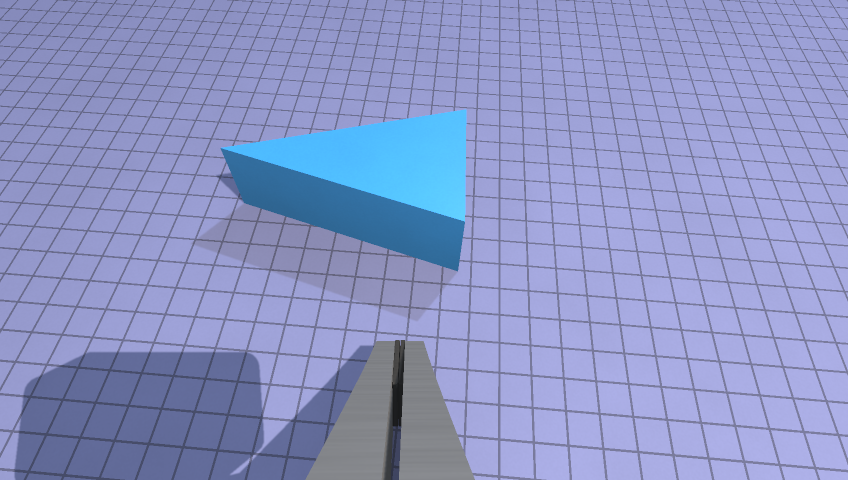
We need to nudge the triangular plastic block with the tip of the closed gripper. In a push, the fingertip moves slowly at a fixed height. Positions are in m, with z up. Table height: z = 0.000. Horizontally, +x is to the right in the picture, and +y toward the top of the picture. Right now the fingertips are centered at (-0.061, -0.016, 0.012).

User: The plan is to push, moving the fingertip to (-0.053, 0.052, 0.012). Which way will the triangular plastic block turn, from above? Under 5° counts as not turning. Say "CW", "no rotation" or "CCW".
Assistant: CCW

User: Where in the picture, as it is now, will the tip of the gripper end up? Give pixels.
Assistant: (426, 186)

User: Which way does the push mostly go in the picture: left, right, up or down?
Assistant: up

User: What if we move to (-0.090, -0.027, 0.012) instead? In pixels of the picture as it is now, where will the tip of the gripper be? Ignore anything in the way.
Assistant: (296, 397)

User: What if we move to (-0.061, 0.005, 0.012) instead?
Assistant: (401, 298)
